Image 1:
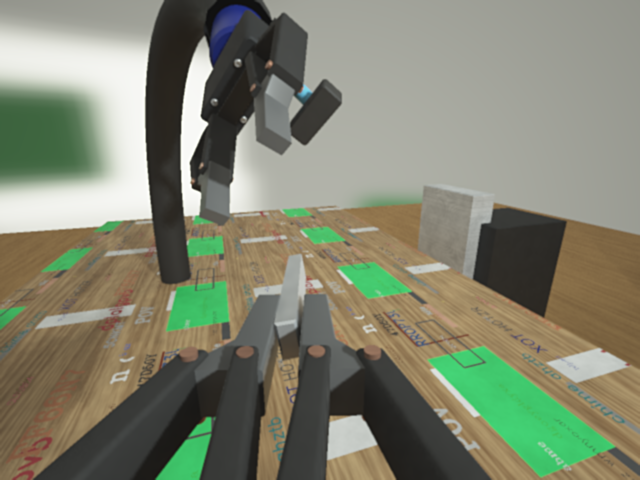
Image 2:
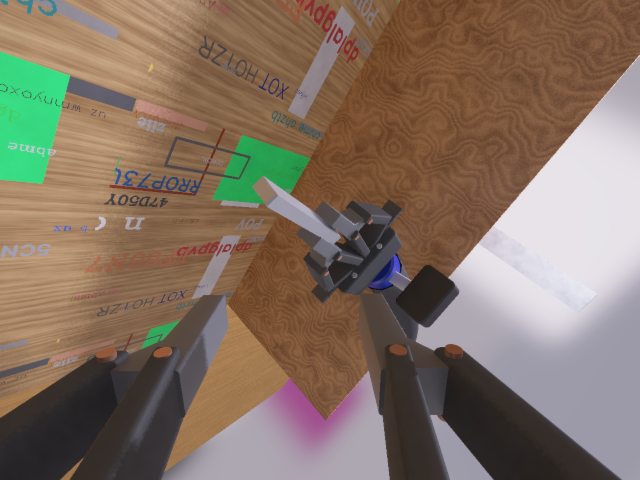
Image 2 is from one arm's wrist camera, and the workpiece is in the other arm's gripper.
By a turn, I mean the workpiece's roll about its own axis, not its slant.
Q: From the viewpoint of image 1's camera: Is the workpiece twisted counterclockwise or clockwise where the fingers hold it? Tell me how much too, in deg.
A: Counterclockwise, 9°
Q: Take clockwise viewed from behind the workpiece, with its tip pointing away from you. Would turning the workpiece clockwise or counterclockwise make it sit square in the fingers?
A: Clockwise
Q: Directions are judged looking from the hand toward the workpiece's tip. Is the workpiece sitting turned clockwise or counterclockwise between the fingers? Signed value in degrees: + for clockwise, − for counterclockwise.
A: -9
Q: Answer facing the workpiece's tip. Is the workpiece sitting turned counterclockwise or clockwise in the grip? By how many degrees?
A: Clockwise, 9°
